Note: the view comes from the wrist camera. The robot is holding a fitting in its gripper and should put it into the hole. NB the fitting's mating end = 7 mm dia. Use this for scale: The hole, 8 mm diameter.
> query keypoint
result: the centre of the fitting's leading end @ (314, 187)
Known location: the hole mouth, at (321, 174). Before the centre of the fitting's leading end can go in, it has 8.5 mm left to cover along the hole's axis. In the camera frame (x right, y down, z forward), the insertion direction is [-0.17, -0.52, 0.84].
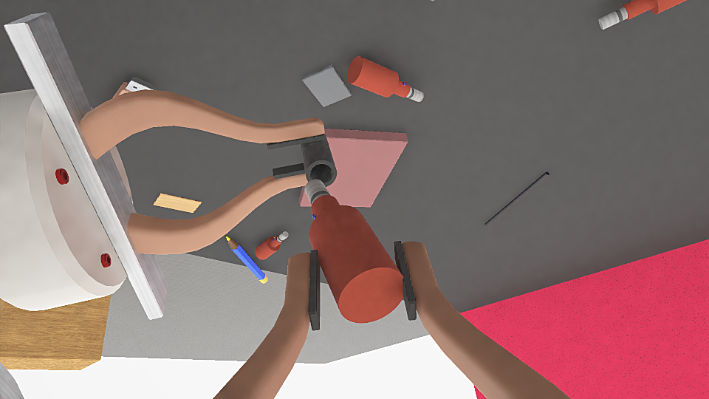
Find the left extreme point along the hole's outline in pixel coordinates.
(310, 176)

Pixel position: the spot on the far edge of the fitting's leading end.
(316, 196)

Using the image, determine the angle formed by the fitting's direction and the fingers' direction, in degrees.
15.7°

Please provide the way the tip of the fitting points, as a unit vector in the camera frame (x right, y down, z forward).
[-0.32, -0.49, 0.81]

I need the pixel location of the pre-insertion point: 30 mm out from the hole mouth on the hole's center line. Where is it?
(332, 221)

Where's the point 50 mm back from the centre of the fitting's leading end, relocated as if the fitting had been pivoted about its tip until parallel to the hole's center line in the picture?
(334, 290)

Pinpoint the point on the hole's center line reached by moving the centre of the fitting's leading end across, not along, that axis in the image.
(324, 185)

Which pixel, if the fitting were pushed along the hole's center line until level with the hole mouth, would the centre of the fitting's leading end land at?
(312, 176)

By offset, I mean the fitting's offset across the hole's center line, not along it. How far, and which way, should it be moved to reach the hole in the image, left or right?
3.5 mm right

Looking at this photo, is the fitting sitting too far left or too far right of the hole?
It's sitting too far left.

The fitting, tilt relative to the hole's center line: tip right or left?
Left

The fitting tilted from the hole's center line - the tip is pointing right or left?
Left
